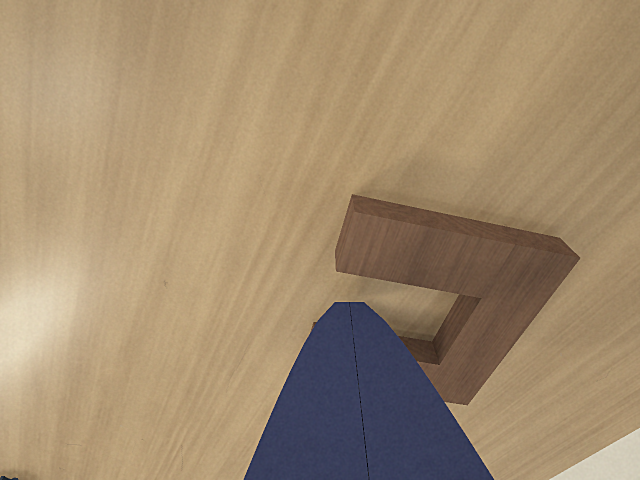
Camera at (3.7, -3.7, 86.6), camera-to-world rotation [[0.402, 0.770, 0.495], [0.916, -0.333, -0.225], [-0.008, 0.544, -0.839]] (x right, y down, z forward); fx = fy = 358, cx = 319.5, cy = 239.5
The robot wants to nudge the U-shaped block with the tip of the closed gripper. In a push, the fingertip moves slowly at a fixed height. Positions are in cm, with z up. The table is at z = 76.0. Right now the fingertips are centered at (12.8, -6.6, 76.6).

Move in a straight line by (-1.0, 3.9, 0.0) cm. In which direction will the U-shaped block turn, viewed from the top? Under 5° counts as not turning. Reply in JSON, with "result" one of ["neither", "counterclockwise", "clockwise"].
{"result": "clockwise"}
